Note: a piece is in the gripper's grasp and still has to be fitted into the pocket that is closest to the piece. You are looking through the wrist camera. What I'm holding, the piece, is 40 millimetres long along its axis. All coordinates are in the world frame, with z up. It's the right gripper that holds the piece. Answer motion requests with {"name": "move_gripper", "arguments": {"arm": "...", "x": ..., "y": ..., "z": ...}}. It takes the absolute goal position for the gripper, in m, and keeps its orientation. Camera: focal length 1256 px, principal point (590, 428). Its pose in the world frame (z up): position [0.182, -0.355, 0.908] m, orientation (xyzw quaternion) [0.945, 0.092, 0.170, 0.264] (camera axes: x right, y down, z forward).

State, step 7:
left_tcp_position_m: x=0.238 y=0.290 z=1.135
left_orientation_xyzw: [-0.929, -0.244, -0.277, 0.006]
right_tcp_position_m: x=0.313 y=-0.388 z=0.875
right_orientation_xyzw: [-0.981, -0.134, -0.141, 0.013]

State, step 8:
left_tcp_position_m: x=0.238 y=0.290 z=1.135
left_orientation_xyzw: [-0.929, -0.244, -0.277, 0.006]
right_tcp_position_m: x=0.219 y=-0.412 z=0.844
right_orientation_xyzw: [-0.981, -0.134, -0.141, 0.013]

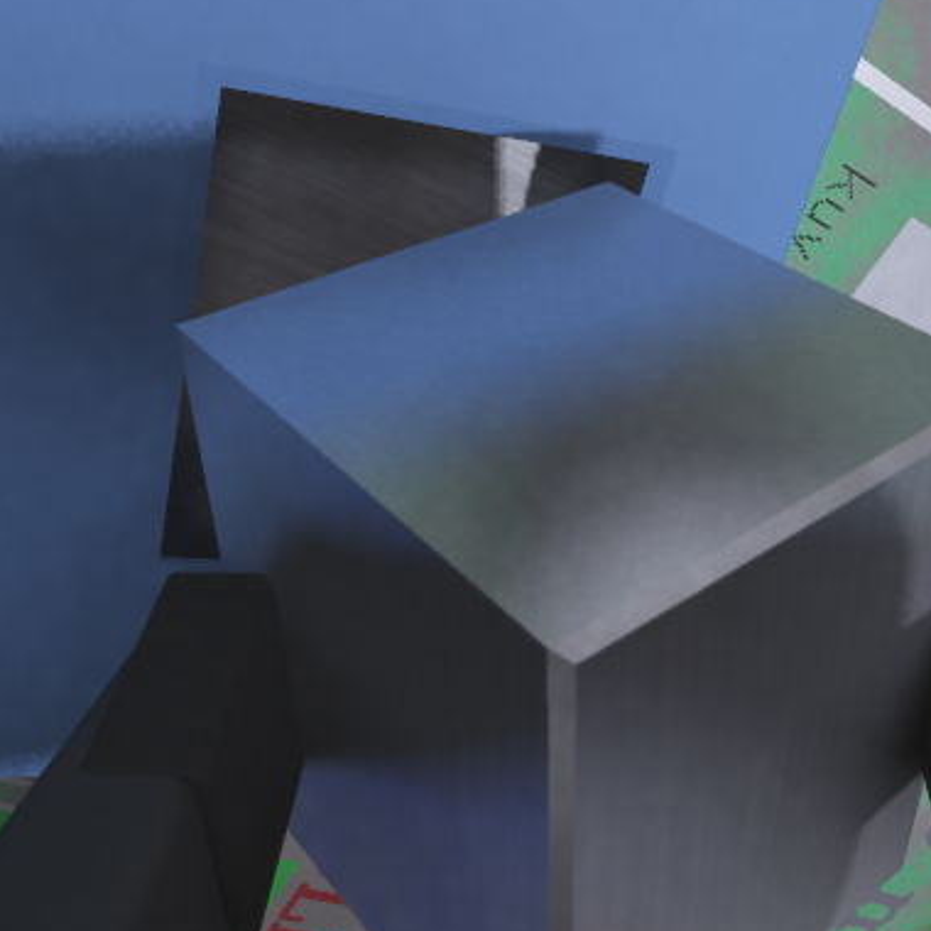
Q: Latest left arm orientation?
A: [-0.929, -0.244, -0.277, 0.006]
